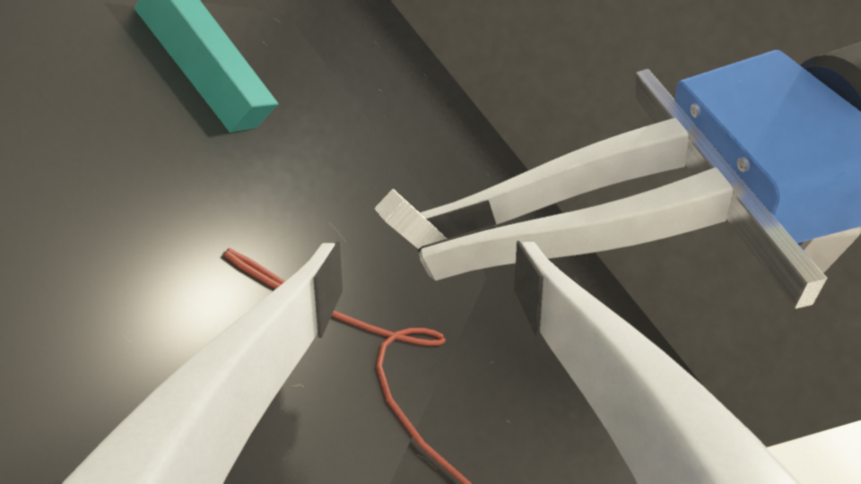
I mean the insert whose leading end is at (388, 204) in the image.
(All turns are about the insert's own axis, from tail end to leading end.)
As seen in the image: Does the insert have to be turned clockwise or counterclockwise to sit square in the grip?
clockwise

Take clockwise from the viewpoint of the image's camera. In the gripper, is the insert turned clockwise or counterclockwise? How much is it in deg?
26° counterclockwise

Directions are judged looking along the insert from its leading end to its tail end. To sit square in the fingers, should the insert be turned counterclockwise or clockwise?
clockwise
